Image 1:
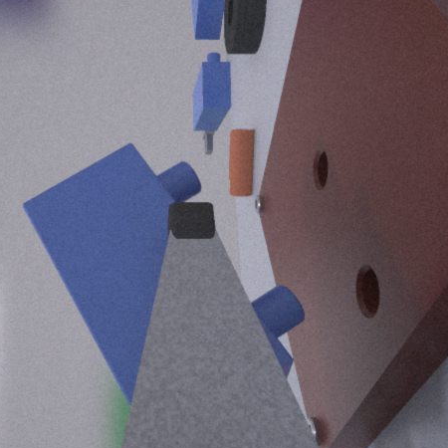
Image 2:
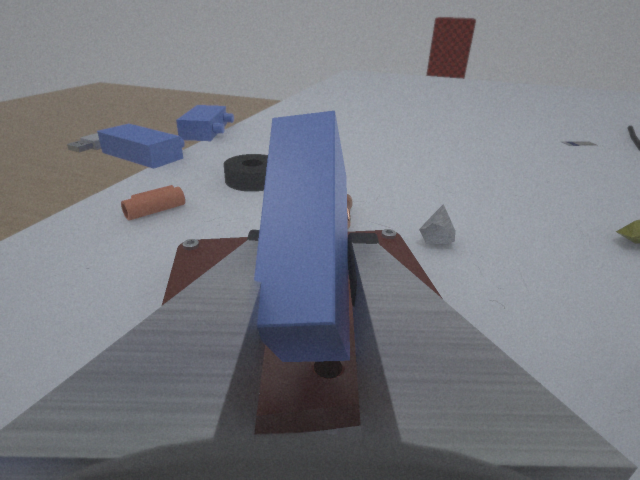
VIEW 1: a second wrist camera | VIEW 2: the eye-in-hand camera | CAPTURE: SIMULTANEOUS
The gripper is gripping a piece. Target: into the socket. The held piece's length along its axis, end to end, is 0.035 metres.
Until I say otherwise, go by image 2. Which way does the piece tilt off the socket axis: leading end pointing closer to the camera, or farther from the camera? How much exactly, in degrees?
29° farther

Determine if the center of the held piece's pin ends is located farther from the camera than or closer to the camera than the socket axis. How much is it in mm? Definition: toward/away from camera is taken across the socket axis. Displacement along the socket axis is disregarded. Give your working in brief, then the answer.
Image 2: leading end at (323,272), socket at (318,323)
Image 1: leading end at (239,233), socket at (341,223)
Let g be the gap along the axis, d the offset away from image 2's camera, and s the offset to the right in image 2
s ≈ 0.8 mm
In image 2 it looks 14.5 mm out along the axis: 0.74 g + 0.67 d = 14.5
In image 1 it looks 1.8 mm across the axis (down is positive): -0.84 d - 0.54 s = 1.8
Solving: g = 22.0 mm, d = -2.7 mm
=> 2.7 mm closer

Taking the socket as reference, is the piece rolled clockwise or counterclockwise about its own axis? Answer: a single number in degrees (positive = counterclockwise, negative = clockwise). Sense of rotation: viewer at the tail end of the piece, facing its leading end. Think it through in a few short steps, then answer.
Across its leading end, its midline runs from (310,273) to (336,271)
Matched to the socket, that would run from (310,275) to (336,269)
So it's rolled about 12° clockwise
=> -12

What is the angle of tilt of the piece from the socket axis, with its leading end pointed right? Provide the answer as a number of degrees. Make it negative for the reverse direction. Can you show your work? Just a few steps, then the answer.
Leading end at (323,272)
30 mm back along its center line: (302,214)
If it were straight, that would be at (327,174)
The difference has a component of 22.8 px left
At about 4.17 px/mm, that's 22.8 / 4.17 = 5.5 mm
Its tail end leans asin(5.5 / 30) = 11° that way, so its leading end points right
=> 11
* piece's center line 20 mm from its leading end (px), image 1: (155,285)
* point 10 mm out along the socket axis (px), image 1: (294,224)
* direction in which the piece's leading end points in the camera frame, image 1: [0.85, -0.51, 0.14]
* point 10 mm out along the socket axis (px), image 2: (319,298)
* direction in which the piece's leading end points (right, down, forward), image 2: [0.17, 0.51, 0.85]
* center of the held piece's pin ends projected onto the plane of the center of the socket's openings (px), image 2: (321,329)
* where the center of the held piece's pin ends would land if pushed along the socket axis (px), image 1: (345,232)
